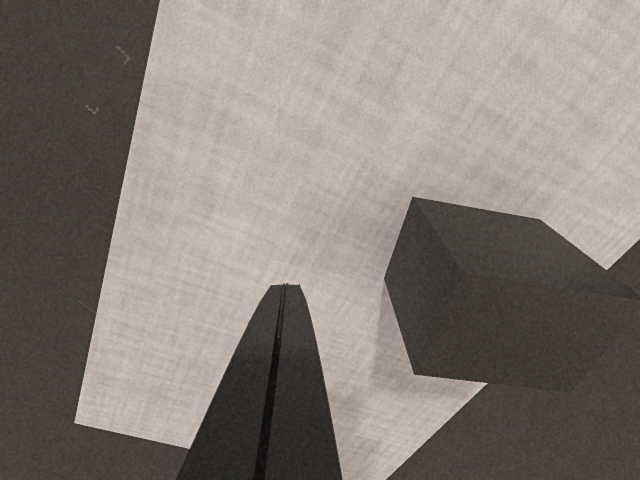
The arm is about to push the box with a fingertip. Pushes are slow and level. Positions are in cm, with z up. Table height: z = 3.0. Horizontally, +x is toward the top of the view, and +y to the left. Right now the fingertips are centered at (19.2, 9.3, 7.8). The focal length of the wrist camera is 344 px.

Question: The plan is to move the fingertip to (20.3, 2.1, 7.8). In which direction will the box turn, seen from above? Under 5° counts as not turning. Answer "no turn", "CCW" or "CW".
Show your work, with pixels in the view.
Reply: The push goes from (286, 297) to (501, 268).
In the view, it goes mostly right.
The center of mass is at (485, 287). Projected to the push's height, it's at (507, 318).
The push's line passes above the center of mass.
Pushing right, above the center of mass, turns it clockwise.
Answer: CW
